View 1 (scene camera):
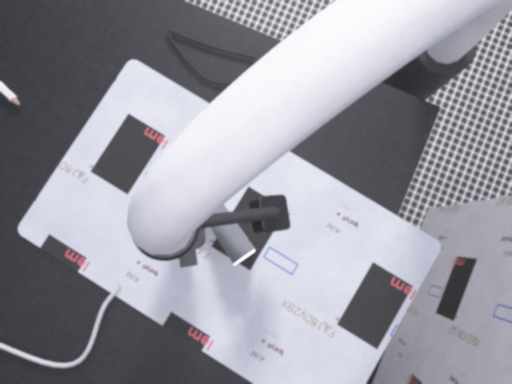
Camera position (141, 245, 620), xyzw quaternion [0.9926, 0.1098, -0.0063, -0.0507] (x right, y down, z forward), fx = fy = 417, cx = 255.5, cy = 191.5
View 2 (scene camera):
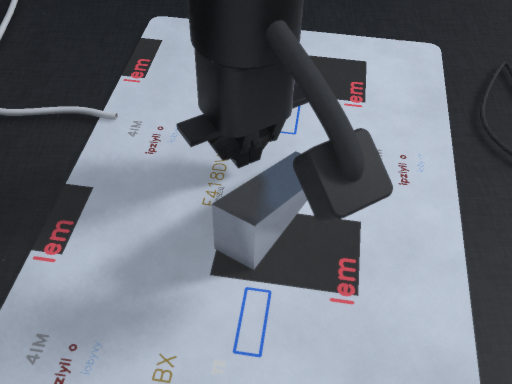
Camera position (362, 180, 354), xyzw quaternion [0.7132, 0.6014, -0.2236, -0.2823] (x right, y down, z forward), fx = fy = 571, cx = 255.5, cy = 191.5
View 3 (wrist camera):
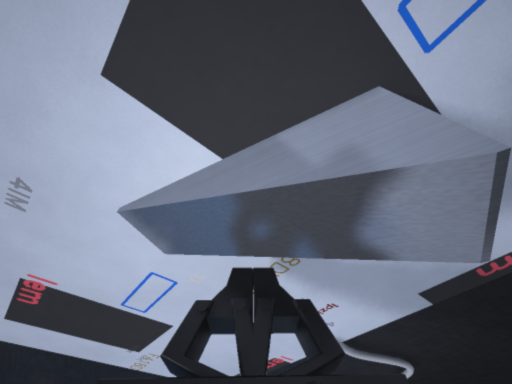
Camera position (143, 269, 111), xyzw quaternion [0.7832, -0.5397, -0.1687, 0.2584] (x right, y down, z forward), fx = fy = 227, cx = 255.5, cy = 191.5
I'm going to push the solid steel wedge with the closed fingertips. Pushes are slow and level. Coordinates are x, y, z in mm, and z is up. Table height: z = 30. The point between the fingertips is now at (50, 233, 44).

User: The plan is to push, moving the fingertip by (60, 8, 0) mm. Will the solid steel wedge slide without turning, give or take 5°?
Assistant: No.
